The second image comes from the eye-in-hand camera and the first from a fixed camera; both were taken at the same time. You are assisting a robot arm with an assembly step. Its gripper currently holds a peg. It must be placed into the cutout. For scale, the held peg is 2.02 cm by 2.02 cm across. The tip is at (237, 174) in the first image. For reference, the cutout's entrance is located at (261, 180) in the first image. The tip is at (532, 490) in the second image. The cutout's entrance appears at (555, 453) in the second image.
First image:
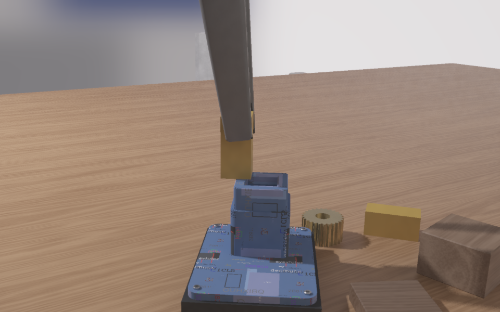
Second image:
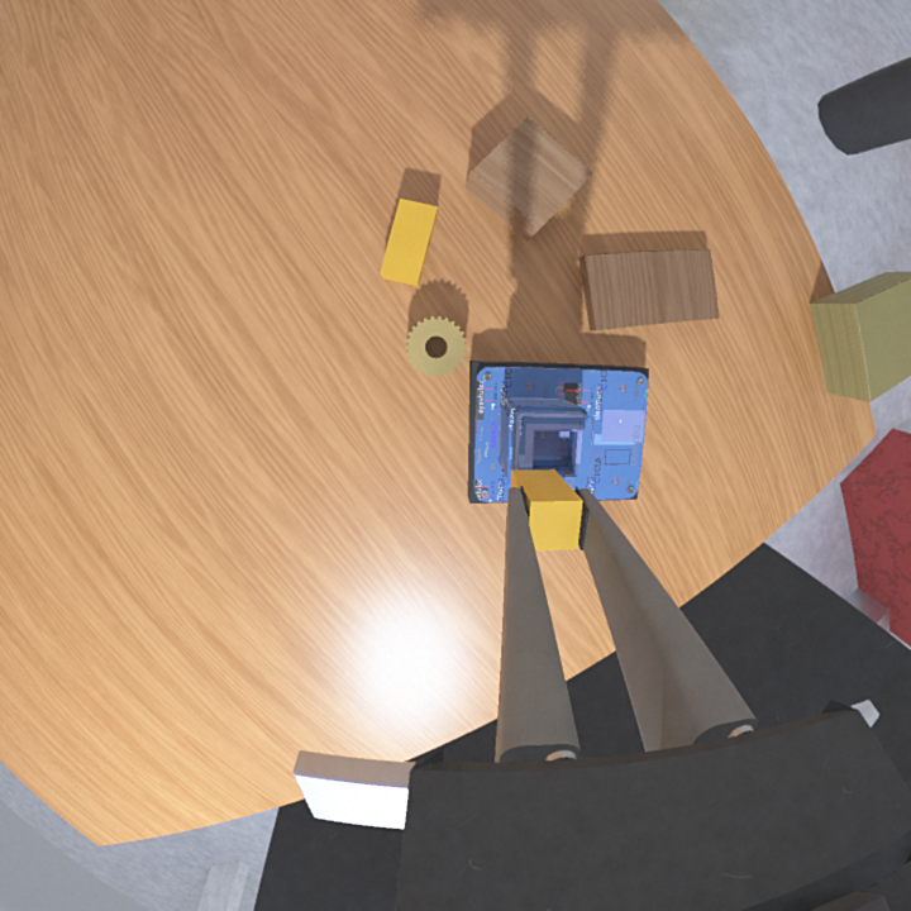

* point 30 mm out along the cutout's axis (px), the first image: (262, 136)
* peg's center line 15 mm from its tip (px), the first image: (237, 153)
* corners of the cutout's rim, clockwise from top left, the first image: (247, 174), (277, 175), (276, 185), (245, 184)
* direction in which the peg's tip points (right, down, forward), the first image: [-0.01, 0.96, 0.28]
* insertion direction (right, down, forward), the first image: [-0.01, 0.96, 0.28]
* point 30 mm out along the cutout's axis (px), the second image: (574, 472)
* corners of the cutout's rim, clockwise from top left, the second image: (534, 431), (578, 431), (575, 475), (532, 475)
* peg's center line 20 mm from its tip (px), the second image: (541, 505)
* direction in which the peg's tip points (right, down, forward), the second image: [-0.06, -0.25, 0.97]
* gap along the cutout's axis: 0.2 mm
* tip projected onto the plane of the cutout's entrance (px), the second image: (531, 490)
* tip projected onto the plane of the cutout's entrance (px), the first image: (237, 174)
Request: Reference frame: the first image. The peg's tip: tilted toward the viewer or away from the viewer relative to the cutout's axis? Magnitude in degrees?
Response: 0°
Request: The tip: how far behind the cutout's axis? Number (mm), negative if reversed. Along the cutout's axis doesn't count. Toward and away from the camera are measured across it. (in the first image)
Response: +11.3
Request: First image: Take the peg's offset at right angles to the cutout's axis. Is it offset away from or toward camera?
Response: Away
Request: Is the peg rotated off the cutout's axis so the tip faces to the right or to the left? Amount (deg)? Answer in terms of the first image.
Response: 0°
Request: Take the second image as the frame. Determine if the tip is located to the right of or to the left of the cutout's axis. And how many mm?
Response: 10.4 mm left
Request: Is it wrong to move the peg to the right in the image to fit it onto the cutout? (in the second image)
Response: No
